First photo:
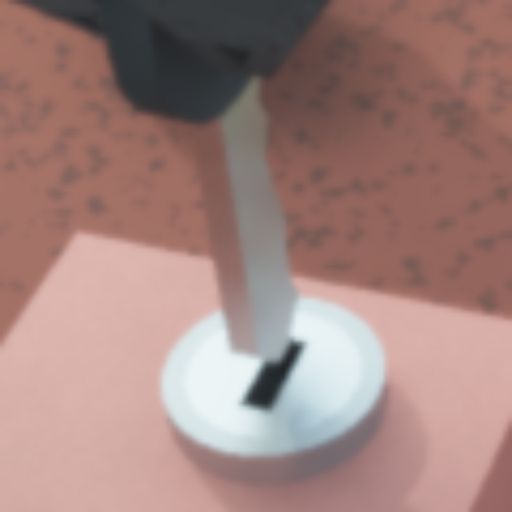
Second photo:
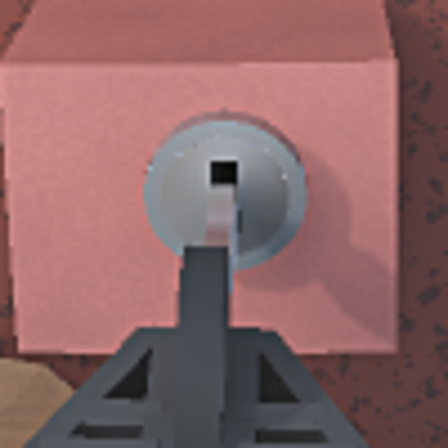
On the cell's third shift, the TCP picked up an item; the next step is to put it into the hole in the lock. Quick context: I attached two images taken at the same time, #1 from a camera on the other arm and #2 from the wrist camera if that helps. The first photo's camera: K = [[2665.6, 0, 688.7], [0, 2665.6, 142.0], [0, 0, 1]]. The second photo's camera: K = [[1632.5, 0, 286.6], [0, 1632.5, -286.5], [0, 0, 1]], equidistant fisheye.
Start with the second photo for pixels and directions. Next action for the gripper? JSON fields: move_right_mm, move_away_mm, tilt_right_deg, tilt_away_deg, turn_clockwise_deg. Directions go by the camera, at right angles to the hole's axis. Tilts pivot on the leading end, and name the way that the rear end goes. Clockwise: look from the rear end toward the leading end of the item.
{"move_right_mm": 0.0, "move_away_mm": -0.1, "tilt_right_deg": 0, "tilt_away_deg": -1, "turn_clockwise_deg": -1}

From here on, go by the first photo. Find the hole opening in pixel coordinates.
(273, 373)

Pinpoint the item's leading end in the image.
(269, 347)

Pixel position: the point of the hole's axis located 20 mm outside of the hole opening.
(248, 190)

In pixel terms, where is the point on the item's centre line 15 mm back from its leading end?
(248, 212)

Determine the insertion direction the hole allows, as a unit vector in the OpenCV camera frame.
[0.00, 0.76, 0.65]

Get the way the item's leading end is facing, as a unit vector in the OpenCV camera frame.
[0.00, 0.75, 0.67]

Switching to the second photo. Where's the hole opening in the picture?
(224, 197)

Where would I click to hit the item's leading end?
(223, 208)

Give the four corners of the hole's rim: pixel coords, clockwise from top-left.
(210, 161), (237, 161), (239, 232), (212, 232)

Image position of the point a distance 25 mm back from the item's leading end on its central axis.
(213, 308)

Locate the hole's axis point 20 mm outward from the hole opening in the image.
(217, 268)

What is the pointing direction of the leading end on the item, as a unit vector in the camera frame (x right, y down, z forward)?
[0.00, -0.09, 1.00]

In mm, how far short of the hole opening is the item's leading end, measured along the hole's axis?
3.1 mm

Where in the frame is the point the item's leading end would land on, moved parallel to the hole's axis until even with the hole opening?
(224, 197)

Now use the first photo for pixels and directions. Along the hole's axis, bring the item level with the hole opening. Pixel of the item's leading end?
(273, 374)
